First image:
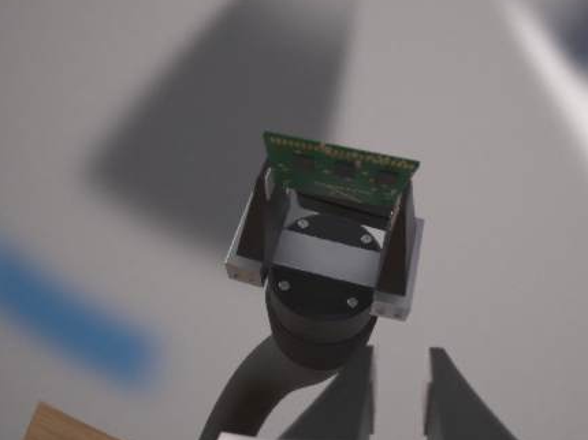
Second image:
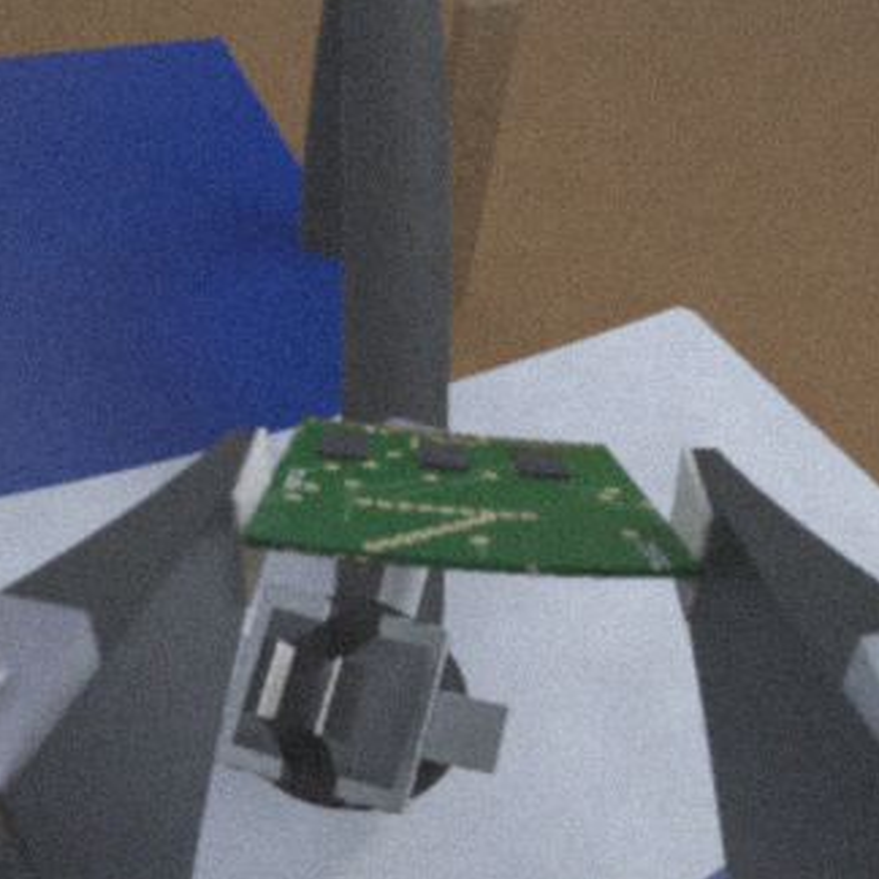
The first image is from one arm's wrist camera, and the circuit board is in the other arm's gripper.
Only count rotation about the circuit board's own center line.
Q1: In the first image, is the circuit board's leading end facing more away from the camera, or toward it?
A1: toward
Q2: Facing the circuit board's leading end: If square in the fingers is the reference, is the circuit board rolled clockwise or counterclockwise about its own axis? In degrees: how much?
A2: counterclockwise, 4°
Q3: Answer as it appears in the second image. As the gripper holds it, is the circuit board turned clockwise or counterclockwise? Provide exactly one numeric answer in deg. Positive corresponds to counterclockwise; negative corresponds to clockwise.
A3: -4
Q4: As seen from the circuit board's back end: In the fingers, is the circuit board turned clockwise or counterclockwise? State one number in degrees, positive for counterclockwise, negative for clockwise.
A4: -4
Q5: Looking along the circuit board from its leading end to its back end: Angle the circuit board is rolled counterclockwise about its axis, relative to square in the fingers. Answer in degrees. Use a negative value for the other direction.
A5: 4
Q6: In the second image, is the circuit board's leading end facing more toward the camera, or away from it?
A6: away
